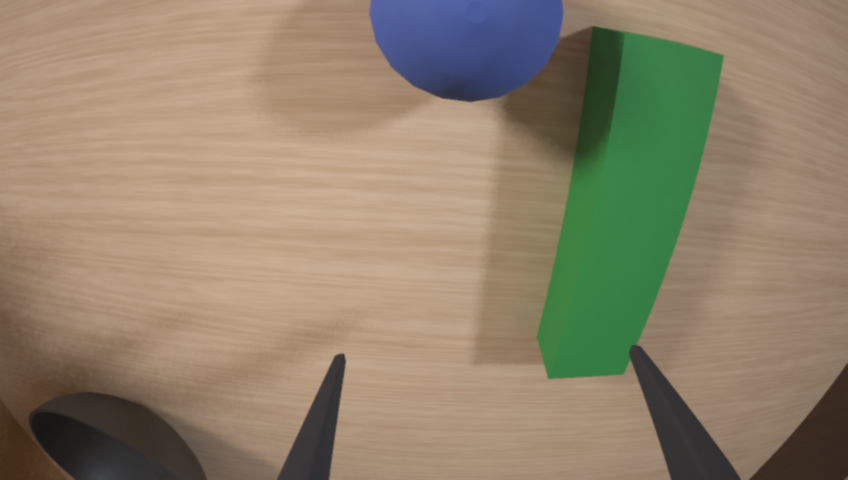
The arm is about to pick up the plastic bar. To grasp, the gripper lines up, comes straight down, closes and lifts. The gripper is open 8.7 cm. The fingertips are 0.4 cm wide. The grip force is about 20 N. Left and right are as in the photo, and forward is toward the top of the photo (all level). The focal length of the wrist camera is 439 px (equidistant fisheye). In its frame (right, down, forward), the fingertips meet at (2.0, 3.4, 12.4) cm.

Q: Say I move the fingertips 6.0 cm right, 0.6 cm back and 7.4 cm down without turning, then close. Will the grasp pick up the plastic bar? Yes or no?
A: Yes

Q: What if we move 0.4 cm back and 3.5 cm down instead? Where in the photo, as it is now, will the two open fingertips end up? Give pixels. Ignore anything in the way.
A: (360, 296) and (595, 292)

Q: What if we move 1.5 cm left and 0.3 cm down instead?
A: (299, 348) and (584, 345)

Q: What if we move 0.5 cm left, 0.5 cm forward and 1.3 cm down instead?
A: (333, 317) and (607, 312)

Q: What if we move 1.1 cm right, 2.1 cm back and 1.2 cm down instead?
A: (388, 374) and (629, 364)

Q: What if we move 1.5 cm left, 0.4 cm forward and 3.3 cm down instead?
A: (314, 278) and (561, 276)

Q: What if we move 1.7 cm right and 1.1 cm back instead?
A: (404, 384) and (663, 368)

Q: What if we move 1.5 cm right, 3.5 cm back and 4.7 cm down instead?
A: (405, 336) and (602, 329)

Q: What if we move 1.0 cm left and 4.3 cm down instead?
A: (335, 272) and (566, 270)
